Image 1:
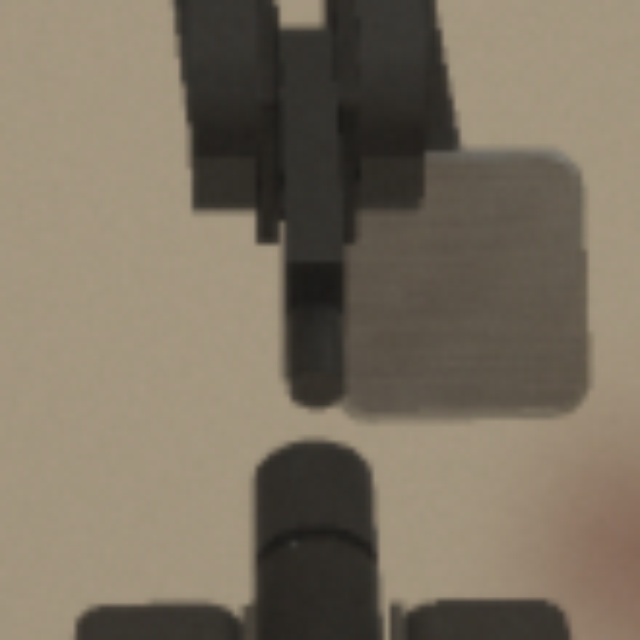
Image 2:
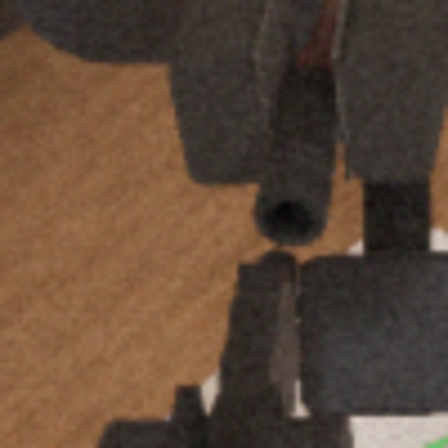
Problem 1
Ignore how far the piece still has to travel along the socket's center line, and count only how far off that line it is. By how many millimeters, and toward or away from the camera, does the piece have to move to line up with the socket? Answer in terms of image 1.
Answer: 3 mm toward the camera.
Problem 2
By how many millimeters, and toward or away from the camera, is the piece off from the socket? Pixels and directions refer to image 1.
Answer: 3 mm away from the camera.
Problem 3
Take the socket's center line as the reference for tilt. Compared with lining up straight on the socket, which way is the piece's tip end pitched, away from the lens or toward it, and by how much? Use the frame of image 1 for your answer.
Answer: Away from the lens, 3°
